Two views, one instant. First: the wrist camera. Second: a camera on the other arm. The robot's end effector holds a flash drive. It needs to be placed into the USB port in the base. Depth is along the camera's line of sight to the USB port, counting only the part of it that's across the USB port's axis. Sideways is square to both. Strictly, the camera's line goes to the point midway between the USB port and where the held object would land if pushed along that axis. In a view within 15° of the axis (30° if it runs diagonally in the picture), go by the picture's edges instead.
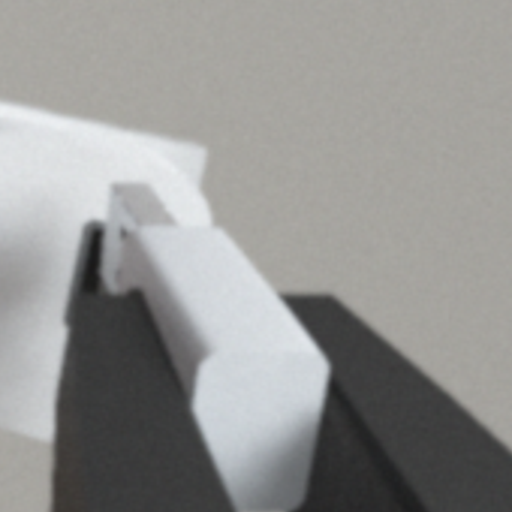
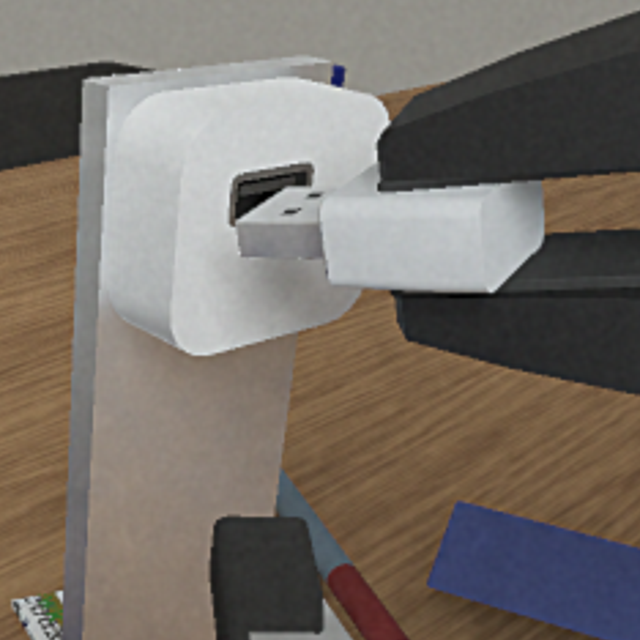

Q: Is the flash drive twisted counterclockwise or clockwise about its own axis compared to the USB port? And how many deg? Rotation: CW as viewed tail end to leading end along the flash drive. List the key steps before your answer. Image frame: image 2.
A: Across its leading end, its midline runs from (260, 204) to (266, 239)
Matched to the USB port, that would run from (262, 203) to (264, 240)
So it's rolled about 10° counterclockwise
Answer: 10° counterclockwise
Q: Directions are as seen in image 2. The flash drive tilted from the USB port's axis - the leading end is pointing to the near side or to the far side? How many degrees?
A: 9° to the near side
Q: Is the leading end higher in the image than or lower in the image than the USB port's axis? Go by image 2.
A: lower
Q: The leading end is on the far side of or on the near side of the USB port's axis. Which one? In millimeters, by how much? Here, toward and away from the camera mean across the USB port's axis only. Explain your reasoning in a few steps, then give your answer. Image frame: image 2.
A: Image 2: leading end at (263, 222), USB port at (271, 194)
Image 1: leading end at (124, 228), USB port at (101, 279)
Let g be the gap along the axis, d the offset away from image 2's camera, and s the offset downward in image 2
s ≈ 3.5 mm
In image 2 it looks 0.2 mm out along the axis: 0.74 g + 0.68 d - 0.01 s = 0.2
In image 1 it looks 4.8 mm across the axis (right is positive): -0.84 d - 0.54 s = 4.8
Solving: g = 7.6 mm, d = -8.0 mm
Answer: 8.0 mm to the near side
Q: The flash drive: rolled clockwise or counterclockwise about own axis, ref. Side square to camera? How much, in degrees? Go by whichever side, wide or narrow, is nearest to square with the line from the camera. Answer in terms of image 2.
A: 21° counterclockwise
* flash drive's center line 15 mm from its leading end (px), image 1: (177, 313)
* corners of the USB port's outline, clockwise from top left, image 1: (91, 226), (131, 236), (110, 333), (71, 322)
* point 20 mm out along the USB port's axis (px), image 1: (133, 348)
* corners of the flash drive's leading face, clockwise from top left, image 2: (233, 221), (286, 187), (291, 222), (239, 258)
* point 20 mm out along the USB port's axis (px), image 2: (393, 235)
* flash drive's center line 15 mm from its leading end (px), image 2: (379, 222)
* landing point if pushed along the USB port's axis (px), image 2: (220, 206)
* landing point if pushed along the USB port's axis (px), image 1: (112, 211)
